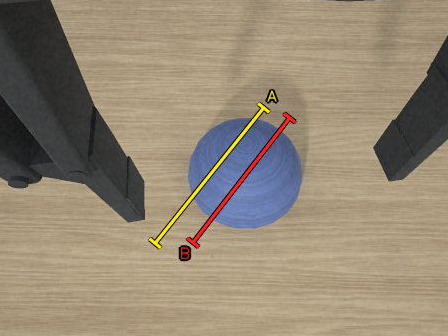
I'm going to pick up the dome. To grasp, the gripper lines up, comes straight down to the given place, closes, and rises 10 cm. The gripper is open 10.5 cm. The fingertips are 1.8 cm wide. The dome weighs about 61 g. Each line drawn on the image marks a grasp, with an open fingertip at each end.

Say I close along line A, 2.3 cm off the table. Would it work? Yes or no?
No
